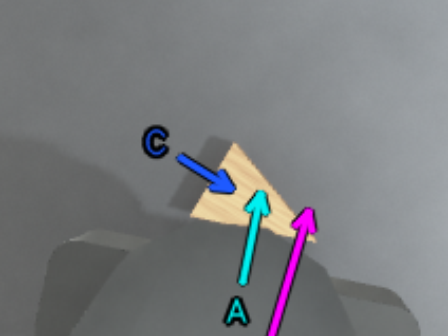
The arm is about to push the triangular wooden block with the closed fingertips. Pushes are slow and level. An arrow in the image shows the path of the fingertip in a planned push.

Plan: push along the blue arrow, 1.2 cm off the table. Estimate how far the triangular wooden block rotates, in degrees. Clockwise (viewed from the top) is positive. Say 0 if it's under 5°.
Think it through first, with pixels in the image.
The push goes from (180, 157) to (230, 188).
In the image, it goes mostly right.
The center of mass is at (247, 198).
The push's line passes through the center of mass.
Pushing right, through the center of mass, slides it with almost no turn.
Answer: 0
